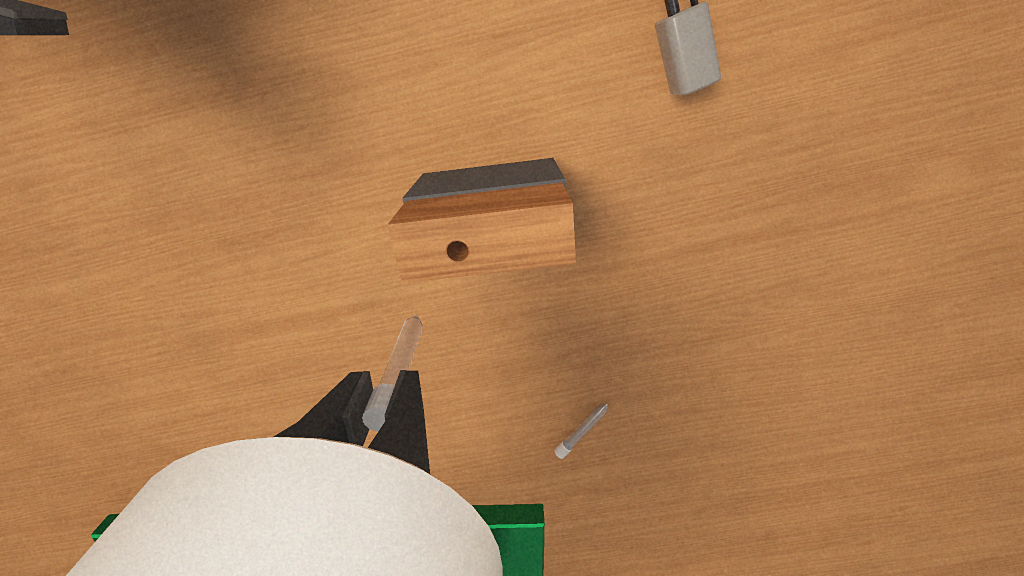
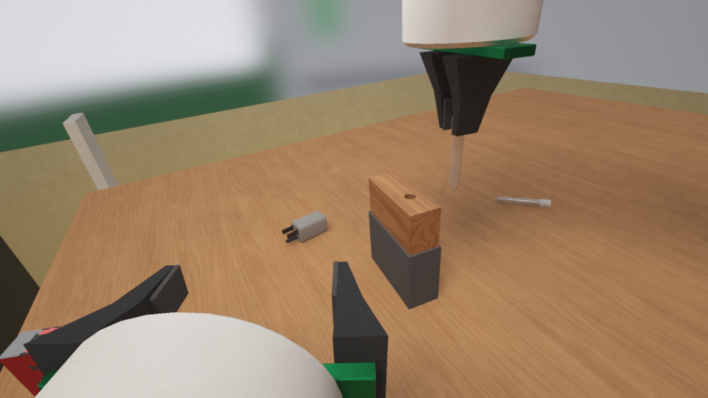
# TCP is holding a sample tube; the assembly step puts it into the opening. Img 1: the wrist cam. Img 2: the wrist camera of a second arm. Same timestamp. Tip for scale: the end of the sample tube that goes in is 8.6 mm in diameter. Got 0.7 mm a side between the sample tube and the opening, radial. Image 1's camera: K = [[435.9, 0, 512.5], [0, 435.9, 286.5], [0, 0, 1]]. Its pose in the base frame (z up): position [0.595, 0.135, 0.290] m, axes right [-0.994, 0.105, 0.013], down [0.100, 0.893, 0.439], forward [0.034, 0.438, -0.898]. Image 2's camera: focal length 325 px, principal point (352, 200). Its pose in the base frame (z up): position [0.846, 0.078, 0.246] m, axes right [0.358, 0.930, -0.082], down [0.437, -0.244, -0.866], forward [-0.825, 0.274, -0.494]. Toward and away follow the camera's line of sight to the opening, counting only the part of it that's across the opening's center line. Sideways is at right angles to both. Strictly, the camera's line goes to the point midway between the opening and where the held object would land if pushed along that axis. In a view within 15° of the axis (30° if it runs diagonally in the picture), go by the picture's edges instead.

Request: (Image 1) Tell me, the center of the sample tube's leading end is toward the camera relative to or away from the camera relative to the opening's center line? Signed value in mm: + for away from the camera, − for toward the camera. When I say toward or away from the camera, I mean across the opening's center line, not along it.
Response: 35.4
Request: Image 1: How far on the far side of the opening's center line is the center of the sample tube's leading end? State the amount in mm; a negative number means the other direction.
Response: 35.4
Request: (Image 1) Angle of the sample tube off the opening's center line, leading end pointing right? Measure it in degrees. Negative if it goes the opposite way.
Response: 0
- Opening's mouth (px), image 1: (457, 251)
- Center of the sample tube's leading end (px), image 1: (416, 317)
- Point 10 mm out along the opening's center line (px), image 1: (455, 260)
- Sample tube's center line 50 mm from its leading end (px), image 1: (391, 385)
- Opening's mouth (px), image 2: (410, 196)
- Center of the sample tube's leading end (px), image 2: (453, 192)
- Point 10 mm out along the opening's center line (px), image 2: (410, 186)
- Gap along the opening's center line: 7.2 mm
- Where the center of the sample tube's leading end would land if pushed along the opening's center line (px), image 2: (453, 199)
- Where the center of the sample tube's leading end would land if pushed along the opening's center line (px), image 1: (419, 310)
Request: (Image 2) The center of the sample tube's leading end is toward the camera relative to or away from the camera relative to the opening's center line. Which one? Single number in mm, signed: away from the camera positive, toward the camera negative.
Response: -3.8
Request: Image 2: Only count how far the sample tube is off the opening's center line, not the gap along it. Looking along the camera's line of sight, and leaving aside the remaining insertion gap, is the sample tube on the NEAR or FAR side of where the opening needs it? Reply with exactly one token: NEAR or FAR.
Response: NEAR
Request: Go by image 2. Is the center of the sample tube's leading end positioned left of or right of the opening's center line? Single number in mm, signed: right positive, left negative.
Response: 36.3
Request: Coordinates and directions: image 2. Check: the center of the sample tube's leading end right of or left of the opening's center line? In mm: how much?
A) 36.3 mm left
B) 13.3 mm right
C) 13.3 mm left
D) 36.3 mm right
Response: D
